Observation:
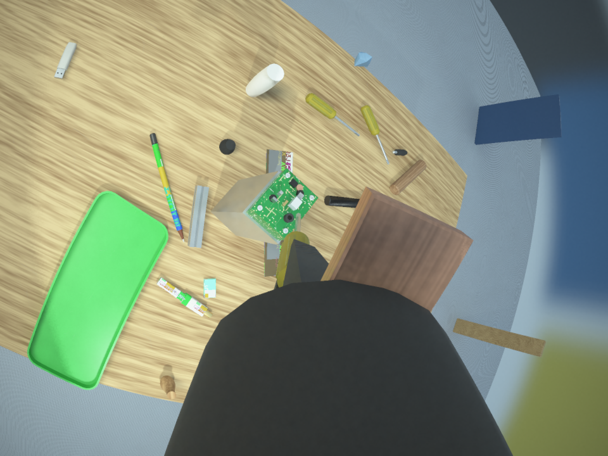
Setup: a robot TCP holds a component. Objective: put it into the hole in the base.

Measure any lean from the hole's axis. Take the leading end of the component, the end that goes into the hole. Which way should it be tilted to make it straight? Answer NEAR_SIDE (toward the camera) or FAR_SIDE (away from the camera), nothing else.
NEAR_SIDE
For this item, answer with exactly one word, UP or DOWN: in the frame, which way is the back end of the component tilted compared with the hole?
DOWN
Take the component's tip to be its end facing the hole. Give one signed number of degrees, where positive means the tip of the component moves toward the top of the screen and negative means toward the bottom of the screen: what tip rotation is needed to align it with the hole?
-15
